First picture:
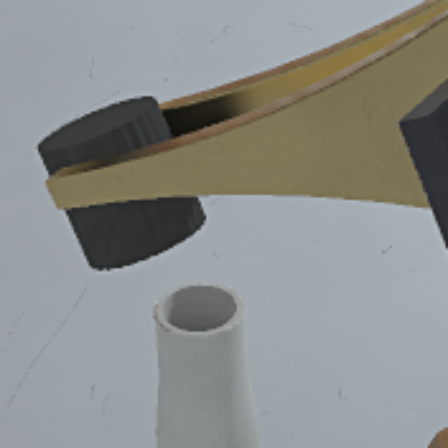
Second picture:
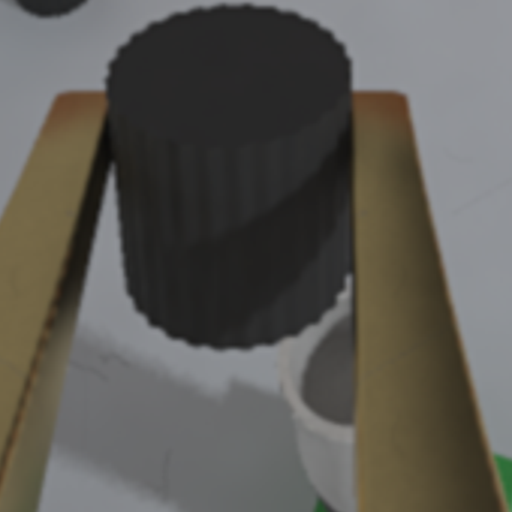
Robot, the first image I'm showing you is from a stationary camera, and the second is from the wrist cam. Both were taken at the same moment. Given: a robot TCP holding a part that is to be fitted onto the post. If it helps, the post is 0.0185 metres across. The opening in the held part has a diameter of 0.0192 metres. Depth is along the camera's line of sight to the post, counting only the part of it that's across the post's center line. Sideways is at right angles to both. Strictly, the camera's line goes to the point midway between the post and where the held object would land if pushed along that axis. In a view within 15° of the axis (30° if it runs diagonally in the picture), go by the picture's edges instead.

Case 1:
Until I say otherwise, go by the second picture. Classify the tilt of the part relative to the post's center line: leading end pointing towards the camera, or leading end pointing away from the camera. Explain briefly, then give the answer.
Leading end at (237, 263)
20 mm back along its center line: (231, 114)
If it were straight, that would be at (203, 190)
The difference has a component of 69.0 px away from the camera
At about 9.16 px/mm, that's 69.0 / 9.16 = 7.5 mm
Its top leans asin(7.5 / 20) = 22° that way, so its leading end points towards the camera
So: Towards
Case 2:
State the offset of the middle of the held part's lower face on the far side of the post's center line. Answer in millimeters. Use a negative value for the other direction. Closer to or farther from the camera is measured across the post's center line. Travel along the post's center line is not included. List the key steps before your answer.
The second picture: leading end at (237, 263), post at (352, 359)
The first picture: leading end at (147, 241), post at (199, 308)
Let g be the gap along the axis, d the offset away from the second picture's camera, and s the offset to the right in the second picture
s ≈ -7.9 mm
In the second picture it looks 13.2 mm out along the axis: 0.29 g + 0.95 d + 0.08 s = 13.2
In the first picture it looks 13.7 mm out along the axis: 0.78 g + 0.12 d + 0.61 s = 13.7
Solving: g = 22.6 mm, d = 7.7 mm
So: 7.7
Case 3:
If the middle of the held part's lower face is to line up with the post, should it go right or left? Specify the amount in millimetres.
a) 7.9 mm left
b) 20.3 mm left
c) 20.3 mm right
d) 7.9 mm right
d
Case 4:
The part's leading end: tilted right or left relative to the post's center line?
Left
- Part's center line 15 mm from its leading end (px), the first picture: (117, 172)
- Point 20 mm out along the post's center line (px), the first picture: (194, 229)
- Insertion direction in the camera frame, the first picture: [0.02, 0.82, 0.58]
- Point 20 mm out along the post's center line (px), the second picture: (334, 305)
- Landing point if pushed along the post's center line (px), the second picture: (268, 328)
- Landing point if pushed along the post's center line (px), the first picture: (155, 330)
